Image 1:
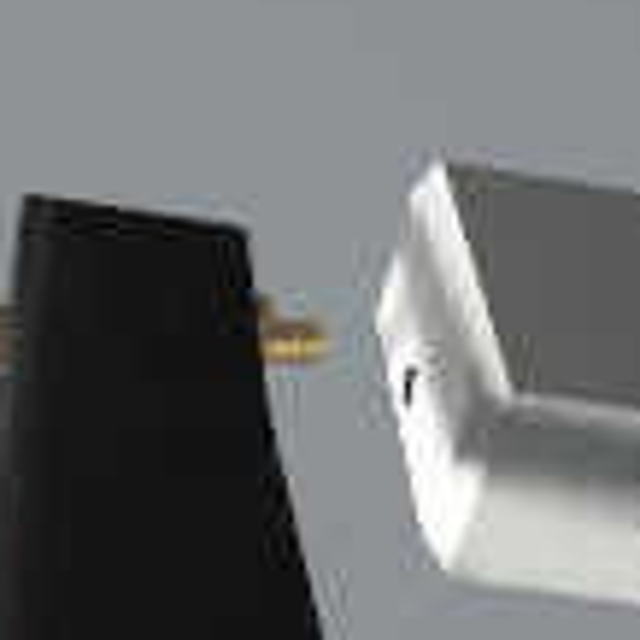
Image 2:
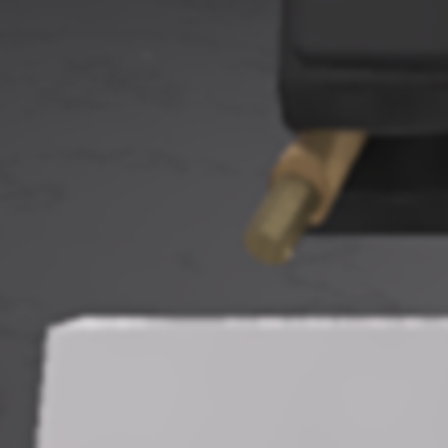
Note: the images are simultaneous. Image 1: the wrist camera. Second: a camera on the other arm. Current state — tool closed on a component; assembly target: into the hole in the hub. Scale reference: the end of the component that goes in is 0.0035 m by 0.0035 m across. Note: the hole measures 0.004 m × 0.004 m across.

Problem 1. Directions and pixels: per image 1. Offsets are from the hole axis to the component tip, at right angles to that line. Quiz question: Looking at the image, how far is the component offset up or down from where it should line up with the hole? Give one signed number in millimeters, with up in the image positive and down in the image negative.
+2.5 mm

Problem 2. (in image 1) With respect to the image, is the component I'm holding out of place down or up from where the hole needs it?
up

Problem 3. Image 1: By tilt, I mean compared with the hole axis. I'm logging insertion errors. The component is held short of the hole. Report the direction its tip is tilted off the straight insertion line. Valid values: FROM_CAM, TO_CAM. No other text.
FROM_CAM

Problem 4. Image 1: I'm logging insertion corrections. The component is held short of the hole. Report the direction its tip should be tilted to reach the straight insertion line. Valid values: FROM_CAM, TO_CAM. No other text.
TO_CAM

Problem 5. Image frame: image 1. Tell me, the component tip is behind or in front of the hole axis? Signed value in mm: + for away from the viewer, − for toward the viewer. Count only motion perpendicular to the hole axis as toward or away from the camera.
4.1

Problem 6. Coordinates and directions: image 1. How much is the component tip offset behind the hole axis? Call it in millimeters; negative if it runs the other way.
4.1
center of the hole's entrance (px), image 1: (408, 384)
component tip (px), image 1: (313, 341)
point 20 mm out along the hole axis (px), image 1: (180, 351)
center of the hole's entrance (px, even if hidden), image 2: (328, 345)
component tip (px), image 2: (265, 248)
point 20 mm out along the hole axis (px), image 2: (337, 110)
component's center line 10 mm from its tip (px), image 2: (324, 150)
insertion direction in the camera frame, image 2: [0.00, 0.91, -0.42]
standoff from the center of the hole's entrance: 7.9 mm
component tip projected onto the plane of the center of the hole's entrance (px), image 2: (260, 344)
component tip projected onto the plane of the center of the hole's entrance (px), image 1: (401, 354)

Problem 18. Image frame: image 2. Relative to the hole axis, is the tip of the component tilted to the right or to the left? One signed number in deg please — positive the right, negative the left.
-23.2

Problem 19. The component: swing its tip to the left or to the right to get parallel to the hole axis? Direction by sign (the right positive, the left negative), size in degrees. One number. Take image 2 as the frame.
23.2
